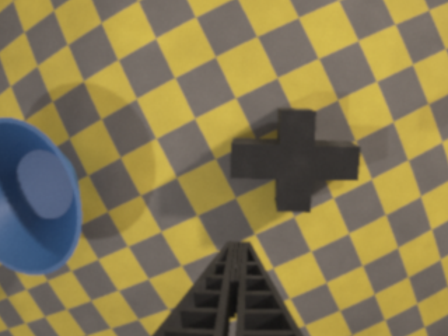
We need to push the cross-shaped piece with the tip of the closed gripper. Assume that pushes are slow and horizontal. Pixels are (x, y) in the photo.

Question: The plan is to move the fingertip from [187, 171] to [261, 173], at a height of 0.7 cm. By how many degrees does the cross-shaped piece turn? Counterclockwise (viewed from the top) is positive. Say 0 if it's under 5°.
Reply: 6
